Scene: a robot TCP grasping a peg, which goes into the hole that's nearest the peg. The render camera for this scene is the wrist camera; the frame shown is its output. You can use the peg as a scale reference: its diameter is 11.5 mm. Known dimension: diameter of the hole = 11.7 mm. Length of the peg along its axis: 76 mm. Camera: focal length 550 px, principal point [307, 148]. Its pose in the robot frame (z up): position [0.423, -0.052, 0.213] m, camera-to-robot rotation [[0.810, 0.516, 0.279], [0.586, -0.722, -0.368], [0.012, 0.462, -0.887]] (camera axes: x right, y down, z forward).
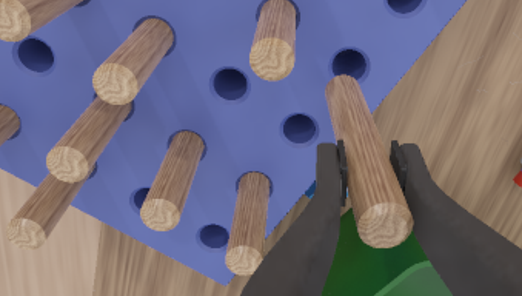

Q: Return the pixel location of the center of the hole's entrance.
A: [349, 67]

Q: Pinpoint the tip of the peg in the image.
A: [342, 90]

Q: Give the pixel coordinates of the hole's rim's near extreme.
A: [346, 51]

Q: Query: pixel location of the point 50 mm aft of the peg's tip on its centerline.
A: [366, 166]

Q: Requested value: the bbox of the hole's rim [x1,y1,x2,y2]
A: [332, 50, 366, 83]

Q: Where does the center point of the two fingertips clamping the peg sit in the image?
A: [366, 158]

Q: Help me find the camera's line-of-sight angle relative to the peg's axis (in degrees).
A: 23°

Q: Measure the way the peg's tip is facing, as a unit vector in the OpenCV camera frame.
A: [-0.06, -0.46, 0.88]

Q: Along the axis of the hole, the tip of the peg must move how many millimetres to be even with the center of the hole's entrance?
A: 10.0 mm

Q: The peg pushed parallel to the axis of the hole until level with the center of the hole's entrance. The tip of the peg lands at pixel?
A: [340, 79]

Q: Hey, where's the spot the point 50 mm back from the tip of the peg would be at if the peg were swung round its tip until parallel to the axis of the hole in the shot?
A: [355, 165]

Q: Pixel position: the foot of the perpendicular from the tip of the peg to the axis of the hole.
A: [351, 77]

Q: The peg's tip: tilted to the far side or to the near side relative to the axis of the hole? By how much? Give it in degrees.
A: near side, 1°

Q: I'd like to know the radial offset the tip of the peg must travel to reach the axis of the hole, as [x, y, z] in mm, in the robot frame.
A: [0.0, 5.2, 0.0]

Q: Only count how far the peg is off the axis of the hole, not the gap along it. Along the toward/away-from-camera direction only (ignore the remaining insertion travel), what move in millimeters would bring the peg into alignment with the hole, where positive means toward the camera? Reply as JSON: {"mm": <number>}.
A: {"mm": 3.4}

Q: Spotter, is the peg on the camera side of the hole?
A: No

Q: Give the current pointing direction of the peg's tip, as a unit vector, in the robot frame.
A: [-0.05, -0.03, -1.00]

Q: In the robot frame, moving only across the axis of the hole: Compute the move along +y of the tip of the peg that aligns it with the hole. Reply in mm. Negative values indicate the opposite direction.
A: 5.2

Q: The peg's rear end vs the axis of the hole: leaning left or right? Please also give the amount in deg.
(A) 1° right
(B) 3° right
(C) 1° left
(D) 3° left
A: B

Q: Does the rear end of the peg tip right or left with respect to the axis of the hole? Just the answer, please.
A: right
